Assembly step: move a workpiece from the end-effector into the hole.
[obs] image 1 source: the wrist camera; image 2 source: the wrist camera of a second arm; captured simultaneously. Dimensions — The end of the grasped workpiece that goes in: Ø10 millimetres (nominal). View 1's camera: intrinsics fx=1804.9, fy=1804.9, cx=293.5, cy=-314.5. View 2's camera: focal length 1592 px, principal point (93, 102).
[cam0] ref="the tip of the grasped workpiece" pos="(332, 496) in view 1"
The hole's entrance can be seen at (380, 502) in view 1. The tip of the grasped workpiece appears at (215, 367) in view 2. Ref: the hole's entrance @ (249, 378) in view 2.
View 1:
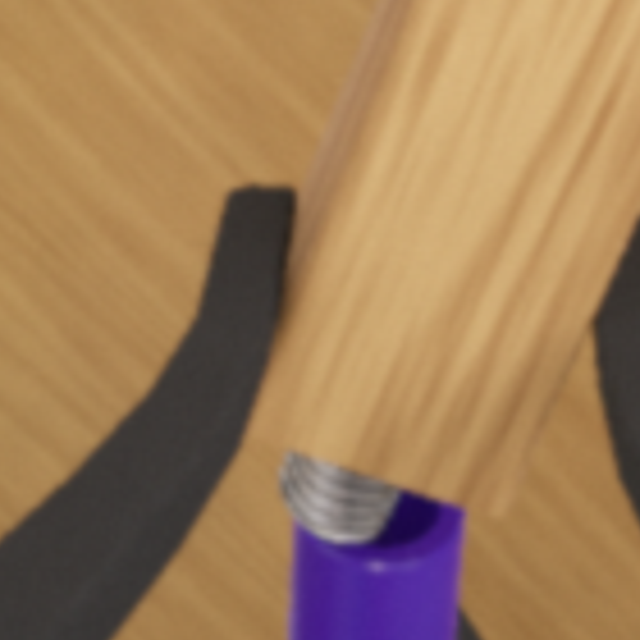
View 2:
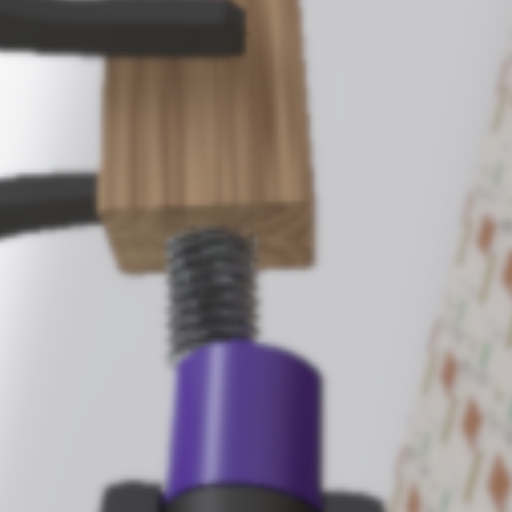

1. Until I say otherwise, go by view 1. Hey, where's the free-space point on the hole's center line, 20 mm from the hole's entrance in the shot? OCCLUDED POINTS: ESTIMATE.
(392, 304)
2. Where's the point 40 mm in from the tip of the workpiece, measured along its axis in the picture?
(492, 119)
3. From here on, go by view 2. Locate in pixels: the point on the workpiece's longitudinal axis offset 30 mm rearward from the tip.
(207, 98)
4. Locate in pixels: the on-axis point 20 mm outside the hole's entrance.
(257, 211)
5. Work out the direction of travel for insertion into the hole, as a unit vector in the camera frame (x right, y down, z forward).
[-0.10, 0.77, -0.63]
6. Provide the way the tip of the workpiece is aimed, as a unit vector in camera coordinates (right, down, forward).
[-0.01, 0.91, -0.41]
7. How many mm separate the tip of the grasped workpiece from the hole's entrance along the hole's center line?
3 mm
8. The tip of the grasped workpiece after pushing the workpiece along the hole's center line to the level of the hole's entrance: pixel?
(213, 396)
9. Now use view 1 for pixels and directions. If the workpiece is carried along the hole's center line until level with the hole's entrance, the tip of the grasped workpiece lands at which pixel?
(330, 528)
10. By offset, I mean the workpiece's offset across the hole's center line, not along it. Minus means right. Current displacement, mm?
4 mm
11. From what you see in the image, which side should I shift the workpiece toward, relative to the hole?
The right
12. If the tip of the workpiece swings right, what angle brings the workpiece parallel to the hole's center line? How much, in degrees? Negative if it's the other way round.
15.3
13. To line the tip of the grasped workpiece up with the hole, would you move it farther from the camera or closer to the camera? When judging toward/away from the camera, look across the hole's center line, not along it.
farther
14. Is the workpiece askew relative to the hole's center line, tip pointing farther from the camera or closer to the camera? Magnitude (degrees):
farther, 4.4°
